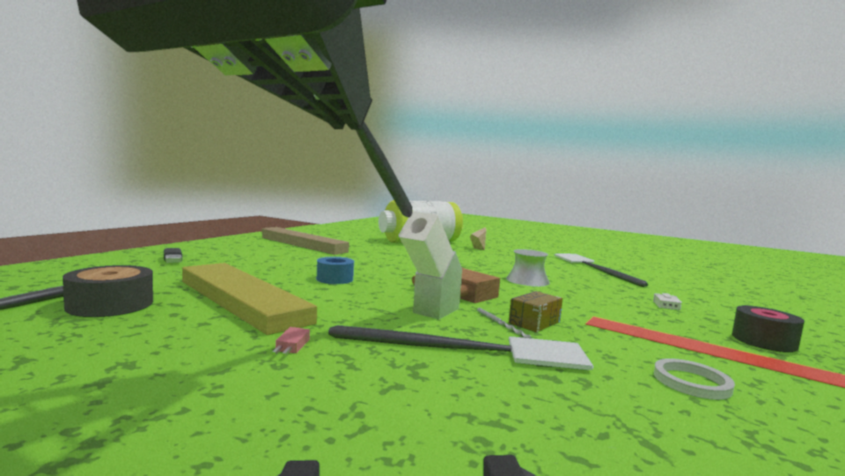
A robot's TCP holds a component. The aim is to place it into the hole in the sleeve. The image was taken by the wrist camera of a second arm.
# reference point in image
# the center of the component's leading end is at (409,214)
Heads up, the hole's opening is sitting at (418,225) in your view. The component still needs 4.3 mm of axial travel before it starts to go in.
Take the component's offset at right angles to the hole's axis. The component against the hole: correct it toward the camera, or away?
toward the camera

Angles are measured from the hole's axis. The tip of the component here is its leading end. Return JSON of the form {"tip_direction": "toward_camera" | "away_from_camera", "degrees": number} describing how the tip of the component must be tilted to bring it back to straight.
{"tip_direction": "toward_camera", "degrees": 5}

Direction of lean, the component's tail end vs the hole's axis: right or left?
Left

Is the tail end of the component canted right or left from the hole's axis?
Left

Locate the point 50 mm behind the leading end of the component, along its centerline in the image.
(378,158)

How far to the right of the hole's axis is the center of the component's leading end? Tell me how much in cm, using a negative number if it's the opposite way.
-0.20

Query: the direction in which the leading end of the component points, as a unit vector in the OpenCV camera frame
[0.31, 0.56, 0.77]

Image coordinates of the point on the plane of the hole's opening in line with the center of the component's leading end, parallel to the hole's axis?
(411,218)

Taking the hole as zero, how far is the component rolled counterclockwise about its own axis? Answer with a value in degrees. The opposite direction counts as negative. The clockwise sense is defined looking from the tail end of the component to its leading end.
6
